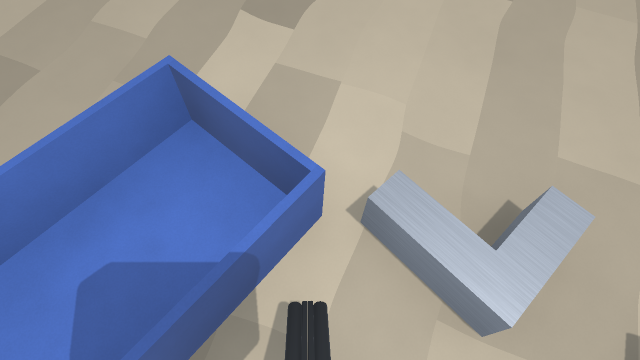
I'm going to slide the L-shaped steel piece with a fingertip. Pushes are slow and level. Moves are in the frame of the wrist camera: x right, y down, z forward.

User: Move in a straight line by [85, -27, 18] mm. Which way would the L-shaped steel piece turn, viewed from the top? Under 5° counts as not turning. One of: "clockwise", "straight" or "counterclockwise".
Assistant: straight
